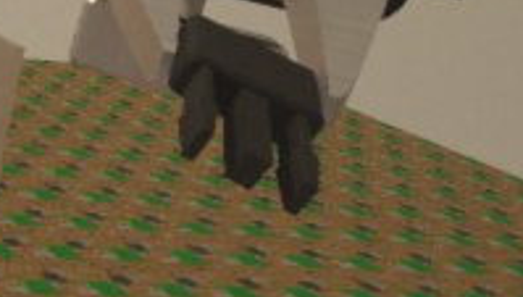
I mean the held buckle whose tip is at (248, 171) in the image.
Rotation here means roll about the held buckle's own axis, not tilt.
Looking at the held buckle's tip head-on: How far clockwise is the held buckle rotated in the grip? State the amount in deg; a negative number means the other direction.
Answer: 14
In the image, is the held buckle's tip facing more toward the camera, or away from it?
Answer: Toward
